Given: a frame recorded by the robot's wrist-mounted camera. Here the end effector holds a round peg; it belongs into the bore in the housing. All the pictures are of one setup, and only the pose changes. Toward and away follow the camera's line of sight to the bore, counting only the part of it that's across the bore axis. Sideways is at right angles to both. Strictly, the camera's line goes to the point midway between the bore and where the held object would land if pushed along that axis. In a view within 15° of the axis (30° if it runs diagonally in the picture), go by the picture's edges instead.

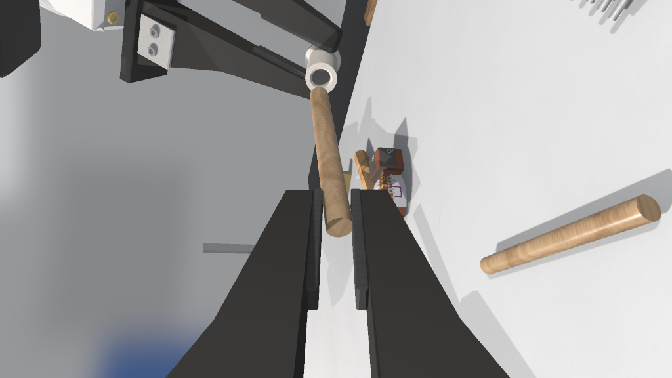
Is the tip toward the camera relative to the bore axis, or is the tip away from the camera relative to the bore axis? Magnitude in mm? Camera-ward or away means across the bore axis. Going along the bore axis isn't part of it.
2.6 mm away
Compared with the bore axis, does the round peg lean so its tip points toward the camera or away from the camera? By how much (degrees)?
6 degrees toward
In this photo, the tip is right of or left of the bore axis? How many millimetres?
0.2 mm left
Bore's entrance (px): (321, 78)
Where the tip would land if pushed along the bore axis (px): (319, 85)
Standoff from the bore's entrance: 9.4 mm

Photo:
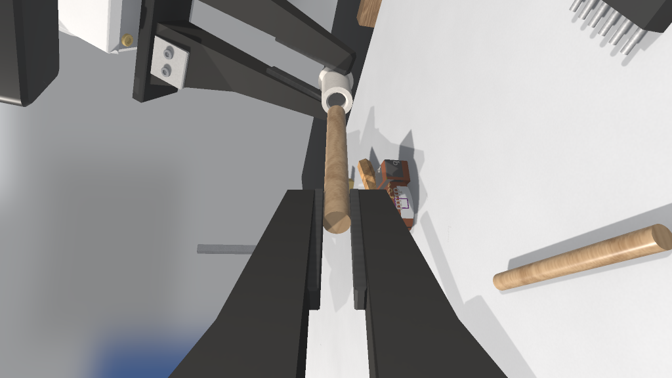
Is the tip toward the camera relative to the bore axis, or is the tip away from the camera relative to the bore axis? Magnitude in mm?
1.3 mm away
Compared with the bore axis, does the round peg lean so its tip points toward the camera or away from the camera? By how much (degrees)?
1 degree away
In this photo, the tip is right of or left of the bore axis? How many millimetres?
0.5 mm left
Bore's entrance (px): (337, 102)
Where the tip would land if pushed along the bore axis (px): (335, 105)
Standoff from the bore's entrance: 7.3 mm

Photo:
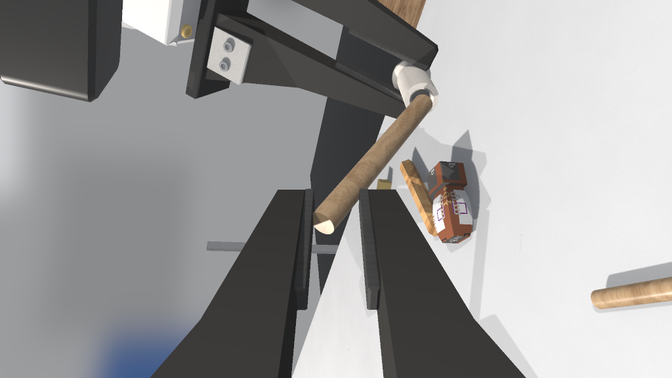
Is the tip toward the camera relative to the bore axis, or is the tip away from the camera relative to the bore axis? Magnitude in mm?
0.0 mm
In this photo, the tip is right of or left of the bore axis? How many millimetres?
0.0 mm
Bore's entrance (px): (421, 99)
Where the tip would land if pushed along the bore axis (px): (421, 99)
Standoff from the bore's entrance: 3.1 mm

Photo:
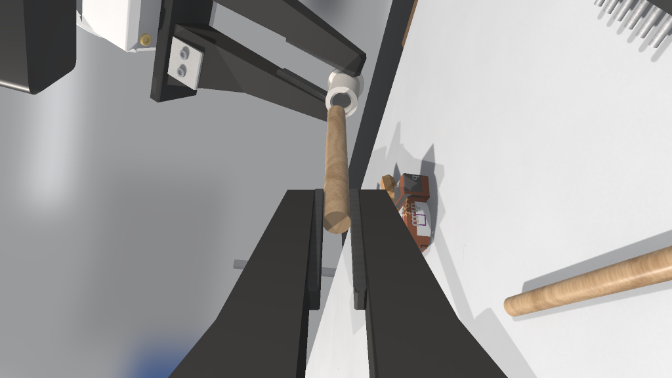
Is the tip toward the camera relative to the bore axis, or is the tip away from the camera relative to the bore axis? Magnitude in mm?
3.8 mm away
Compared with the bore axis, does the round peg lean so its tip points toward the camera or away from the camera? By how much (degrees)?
1 degree toward
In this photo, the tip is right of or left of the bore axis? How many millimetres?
0.8 mm left
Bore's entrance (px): (341, 102)
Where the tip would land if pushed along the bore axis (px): (336, 112)
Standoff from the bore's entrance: 1.5 mm

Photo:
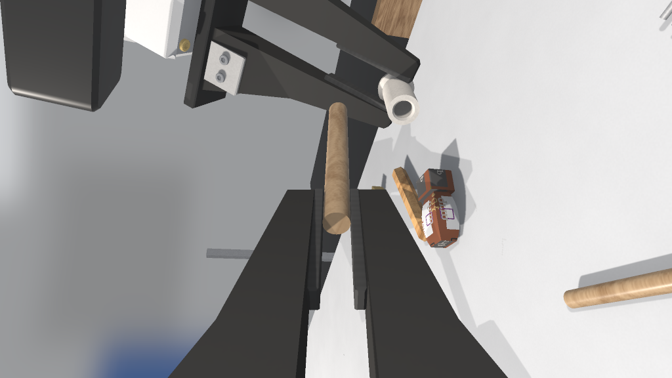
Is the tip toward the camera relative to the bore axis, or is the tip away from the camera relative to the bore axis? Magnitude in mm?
5.5 mm toward
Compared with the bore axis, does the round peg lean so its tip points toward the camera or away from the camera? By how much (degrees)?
1 degree toward
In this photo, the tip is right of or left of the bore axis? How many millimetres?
22.3 mm left
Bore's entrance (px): (403, 110)
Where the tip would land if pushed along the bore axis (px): (338, 108)
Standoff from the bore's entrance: 2.0 mm

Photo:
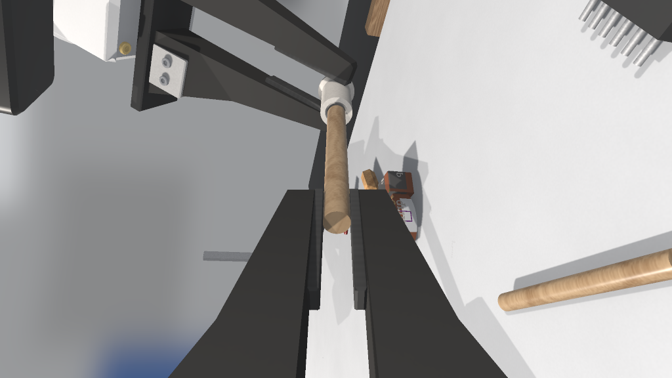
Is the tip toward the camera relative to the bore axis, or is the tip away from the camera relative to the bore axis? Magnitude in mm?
0.0 mm
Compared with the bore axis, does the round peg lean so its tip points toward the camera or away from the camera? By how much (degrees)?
0 degrees
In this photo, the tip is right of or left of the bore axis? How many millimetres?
0.0 mm
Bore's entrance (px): (336, 112)
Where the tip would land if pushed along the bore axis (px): (336, 112)
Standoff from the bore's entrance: 0.9 mm

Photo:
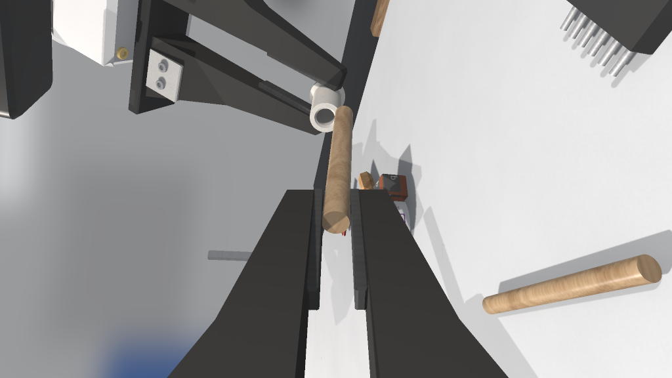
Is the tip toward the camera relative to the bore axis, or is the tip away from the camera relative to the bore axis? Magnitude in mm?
2.9 mm toward
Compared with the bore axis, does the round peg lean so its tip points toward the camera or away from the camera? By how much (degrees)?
0 degrees
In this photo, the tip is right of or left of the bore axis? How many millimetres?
6.5 mm right
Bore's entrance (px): (325, 117)
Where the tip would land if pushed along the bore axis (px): (344, 111)
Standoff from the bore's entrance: 2.8 mm

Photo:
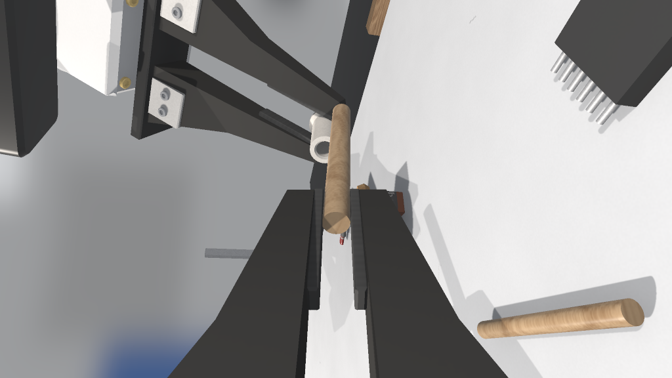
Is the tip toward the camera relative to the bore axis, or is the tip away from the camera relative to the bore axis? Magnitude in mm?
15.1 mm toward
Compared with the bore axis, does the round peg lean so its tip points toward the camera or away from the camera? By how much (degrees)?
0 degrees
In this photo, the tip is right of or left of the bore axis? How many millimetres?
5.6 mm right
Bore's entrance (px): (325, 150)
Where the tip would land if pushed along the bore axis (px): (341, 111)
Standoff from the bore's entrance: 0.4 mm
